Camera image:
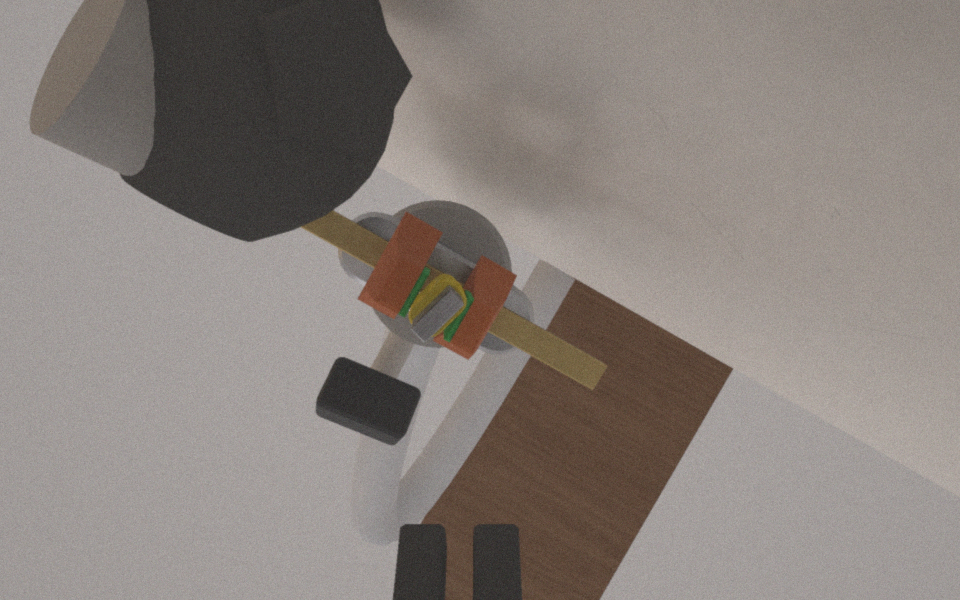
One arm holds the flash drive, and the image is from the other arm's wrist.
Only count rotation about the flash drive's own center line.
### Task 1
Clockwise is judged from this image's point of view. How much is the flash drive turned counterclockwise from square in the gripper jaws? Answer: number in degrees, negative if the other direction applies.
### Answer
-16

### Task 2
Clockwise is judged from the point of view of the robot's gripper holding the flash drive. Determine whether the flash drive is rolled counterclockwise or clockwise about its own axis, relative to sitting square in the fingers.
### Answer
counterclockwise

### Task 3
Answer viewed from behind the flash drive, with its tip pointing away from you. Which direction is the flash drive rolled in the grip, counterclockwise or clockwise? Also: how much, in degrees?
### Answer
counterclockwise, 16°

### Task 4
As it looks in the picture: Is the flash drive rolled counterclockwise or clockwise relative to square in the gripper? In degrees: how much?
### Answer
clockwise, 16°
